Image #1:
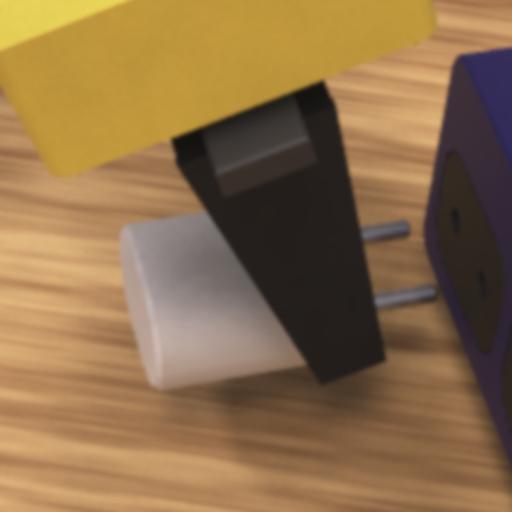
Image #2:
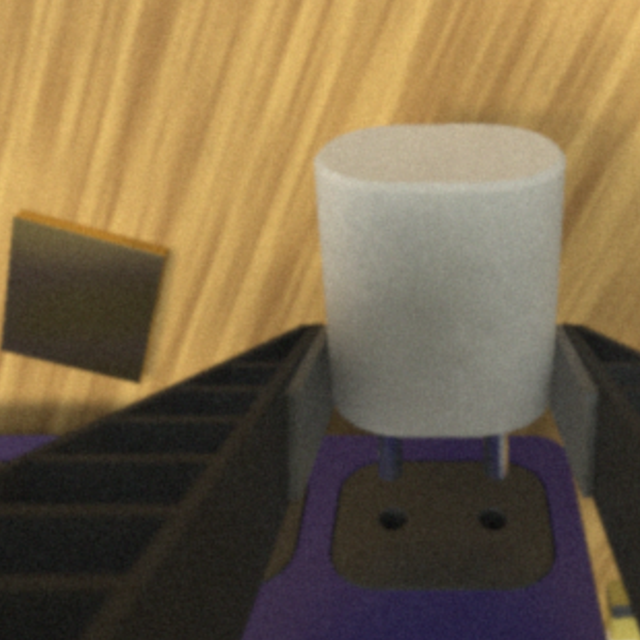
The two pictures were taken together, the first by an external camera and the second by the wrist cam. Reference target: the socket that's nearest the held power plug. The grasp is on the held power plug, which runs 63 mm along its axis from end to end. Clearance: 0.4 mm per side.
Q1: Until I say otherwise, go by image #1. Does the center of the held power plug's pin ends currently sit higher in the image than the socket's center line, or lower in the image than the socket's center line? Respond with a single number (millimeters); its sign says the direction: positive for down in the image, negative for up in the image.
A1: 0.0
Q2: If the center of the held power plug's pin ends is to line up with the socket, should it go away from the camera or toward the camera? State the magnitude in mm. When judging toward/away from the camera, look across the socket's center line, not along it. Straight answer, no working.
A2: 0.0 mm
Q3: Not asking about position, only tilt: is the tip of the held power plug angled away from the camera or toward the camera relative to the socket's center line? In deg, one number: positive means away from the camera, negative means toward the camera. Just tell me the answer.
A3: +1
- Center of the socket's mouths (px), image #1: [468, 253]
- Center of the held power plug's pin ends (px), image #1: [421, 260]
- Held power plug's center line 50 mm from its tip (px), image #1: [198, 297]
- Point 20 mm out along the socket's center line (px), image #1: [381, 267]
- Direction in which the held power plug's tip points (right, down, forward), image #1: [0.97, -0.18, 0.18]
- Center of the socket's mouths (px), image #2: [442, 518]
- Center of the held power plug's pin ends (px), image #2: [442, 474]
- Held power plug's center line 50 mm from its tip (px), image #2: [440, 230]
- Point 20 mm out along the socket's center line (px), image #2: [442, 434]
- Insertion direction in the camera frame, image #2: [0.00, 0.90, 0.43]
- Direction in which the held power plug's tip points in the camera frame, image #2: [0.01, 0.90, 0.44]
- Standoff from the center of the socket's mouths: 10.9 mm
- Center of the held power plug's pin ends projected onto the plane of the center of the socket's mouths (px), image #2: [442, 518]
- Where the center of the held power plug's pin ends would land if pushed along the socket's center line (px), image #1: [468, 252]
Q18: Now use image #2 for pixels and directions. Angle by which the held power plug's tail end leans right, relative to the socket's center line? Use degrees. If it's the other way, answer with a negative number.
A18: 0
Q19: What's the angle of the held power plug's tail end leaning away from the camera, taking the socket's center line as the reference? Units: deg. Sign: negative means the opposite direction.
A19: 0
